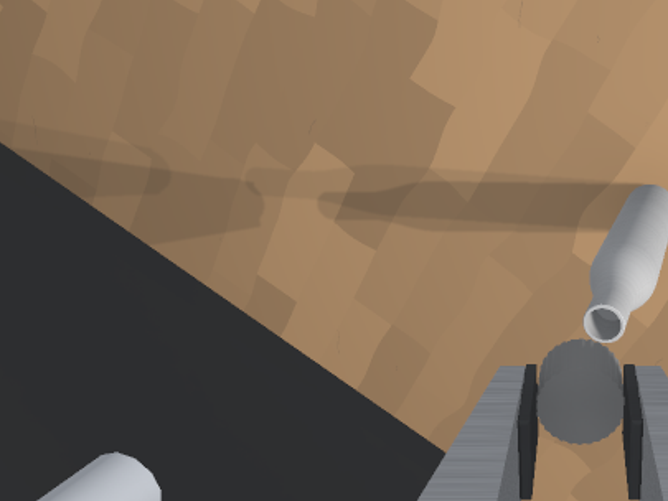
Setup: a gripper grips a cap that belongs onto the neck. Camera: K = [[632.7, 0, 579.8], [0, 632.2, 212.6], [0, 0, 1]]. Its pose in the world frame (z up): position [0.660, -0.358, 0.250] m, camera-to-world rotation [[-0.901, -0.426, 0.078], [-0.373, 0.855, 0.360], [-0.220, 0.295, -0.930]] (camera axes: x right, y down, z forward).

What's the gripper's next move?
Tilt the cap's rear end 12 deg left and 4 deg away from the camera, pivoting on its leading end. Shift the cap 1 mm away from the camera. Then push it straight on.
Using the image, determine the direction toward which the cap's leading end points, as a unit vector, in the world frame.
[0.20, 0.09, -0.98]
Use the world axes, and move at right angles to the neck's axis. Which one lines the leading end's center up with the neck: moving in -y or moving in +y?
+y
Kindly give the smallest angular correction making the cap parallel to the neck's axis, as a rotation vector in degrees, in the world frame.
[-5, 12, 0]
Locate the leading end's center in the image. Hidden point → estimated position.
[580, 375]
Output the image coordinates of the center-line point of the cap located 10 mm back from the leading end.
[580, 401]
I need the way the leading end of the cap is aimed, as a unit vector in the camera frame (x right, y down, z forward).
[0.00, -0.30, 0.95]
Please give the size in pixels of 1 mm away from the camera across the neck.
3.4
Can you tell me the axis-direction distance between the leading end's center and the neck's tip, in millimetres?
27
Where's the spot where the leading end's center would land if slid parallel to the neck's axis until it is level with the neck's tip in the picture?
[603, 319]
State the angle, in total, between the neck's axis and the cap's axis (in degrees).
13
